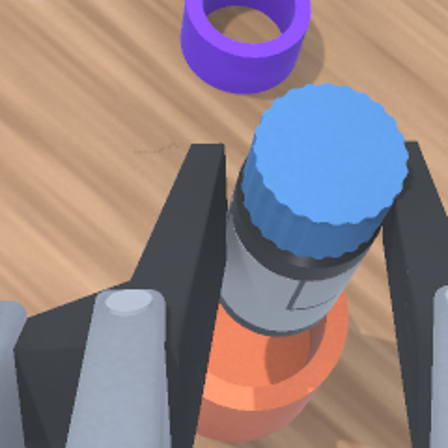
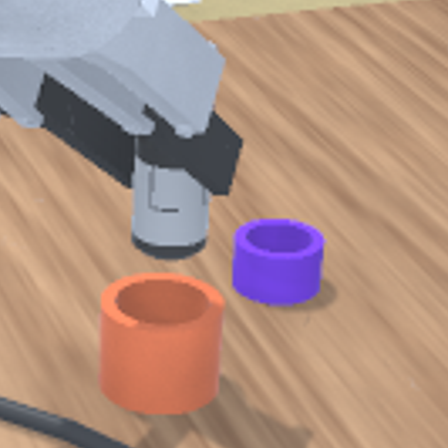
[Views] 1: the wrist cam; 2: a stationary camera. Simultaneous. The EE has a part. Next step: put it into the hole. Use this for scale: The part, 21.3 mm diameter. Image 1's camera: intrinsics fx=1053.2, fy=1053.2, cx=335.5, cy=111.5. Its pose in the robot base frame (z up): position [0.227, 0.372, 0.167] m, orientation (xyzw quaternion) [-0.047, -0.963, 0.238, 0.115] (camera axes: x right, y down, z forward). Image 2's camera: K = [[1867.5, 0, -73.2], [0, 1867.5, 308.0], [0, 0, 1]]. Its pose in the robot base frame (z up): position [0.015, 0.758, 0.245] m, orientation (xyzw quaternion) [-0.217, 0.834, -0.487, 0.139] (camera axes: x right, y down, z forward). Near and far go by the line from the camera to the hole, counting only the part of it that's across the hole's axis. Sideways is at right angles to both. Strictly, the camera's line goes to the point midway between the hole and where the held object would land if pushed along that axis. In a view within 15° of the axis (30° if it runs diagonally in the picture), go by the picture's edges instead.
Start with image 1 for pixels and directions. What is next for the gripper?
It's lined up and straight, so slide it straight in.
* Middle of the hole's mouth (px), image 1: (252, 311)
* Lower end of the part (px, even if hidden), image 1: (274, 278)
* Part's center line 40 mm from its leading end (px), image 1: (319, 178)
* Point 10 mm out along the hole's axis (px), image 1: (260, 293)
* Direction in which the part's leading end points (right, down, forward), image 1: [-0.20, 0.47, 0.86]
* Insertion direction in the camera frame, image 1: [-0.20, 0.47, 0.86]
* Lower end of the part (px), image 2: (168, 246)
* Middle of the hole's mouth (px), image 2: (162, 301)
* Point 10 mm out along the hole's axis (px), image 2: (163, 271)
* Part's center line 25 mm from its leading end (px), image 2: (172, 166)
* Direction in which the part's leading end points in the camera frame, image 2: [0.02, 0.87, 0.49]
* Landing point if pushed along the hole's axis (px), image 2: (166, 302)
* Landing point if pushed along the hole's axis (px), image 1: (259, 311)
